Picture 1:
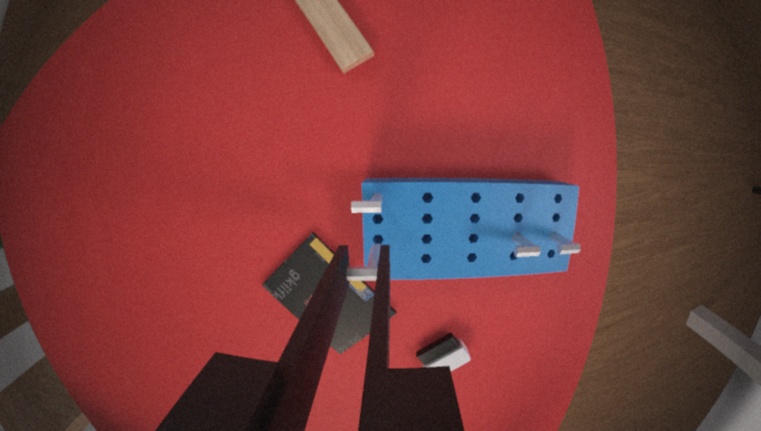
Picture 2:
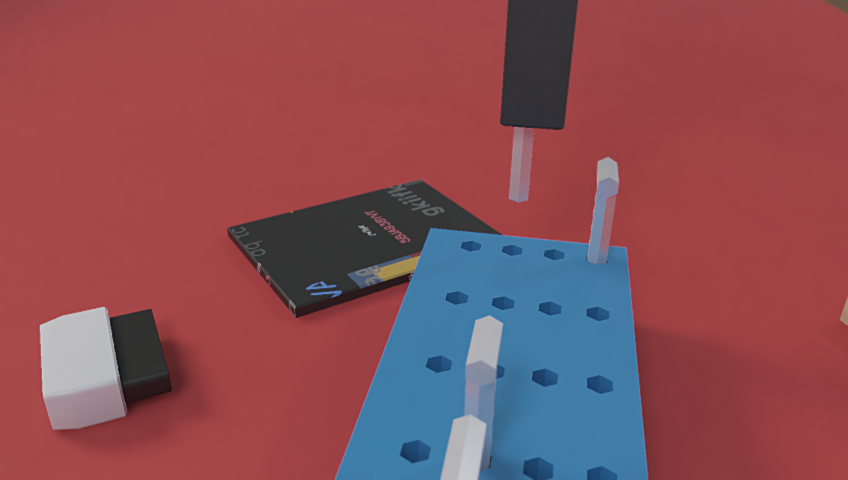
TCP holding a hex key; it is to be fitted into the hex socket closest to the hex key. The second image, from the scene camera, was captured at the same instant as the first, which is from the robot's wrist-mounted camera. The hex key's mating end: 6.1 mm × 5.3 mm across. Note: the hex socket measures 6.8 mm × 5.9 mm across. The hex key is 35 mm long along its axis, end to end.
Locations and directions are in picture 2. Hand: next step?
Shift the hex key 0.001 m to the left. Then slide it straight in.
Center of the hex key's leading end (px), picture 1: x=376, y=248
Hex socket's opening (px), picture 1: x=378, y=239
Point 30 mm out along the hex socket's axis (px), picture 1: x=375, y=258
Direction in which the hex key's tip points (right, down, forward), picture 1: [0.03, -0.22, 0.97]
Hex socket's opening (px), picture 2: x=512, y=250
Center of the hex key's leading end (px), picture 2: x=518, y=198
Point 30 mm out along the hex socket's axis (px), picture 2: x=519, y=156
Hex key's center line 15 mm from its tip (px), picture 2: x=522, y=149
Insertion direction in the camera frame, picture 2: [-0.01, 0.87, 0.49]
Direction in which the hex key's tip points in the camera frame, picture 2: [-0.01, 0.87, 0.49]
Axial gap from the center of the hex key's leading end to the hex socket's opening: 0.017 m
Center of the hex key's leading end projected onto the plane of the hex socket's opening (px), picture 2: x=514, y=250
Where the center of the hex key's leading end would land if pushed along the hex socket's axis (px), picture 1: x=378, y=238
